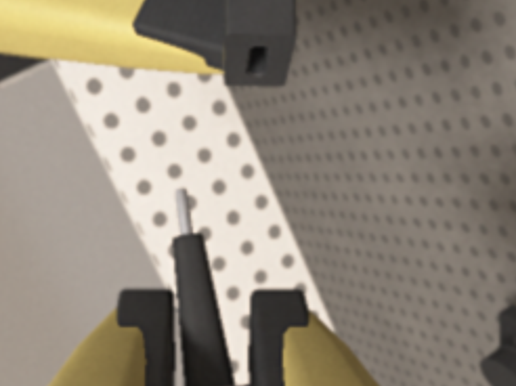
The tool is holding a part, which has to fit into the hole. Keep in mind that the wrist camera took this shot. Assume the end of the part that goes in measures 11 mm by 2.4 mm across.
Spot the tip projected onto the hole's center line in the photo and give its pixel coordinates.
[259, 201]
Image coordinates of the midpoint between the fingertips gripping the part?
[212, 329]
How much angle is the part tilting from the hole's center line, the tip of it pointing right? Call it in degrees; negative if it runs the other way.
-8
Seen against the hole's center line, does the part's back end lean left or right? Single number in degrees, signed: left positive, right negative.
-8
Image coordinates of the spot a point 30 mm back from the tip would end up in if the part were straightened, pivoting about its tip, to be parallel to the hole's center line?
[180, 352]
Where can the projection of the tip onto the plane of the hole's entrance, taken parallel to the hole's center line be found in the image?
[182, 54]
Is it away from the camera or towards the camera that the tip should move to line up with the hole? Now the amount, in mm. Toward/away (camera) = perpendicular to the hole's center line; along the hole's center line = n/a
Away, 3.0 mm
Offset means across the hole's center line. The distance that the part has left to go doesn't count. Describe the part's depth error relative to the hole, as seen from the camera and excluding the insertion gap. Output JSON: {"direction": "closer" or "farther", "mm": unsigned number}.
{"direction": "closer", "mm": 3.0}
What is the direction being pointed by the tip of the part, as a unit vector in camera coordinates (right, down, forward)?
[-0.15, -0.97, 0.19]
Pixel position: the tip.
[181, 196]
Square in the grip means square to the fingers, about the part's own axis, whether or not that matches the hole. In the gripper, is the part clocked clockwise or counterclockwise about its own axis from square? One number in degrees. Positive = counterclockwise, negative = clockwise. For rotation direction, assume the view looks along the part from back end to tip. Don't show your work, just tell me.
0
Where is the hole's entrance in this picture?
[257, 62]
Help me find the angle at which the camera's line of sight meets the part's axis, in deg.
72°
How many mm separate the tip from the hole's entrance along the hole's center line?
29.5 mm
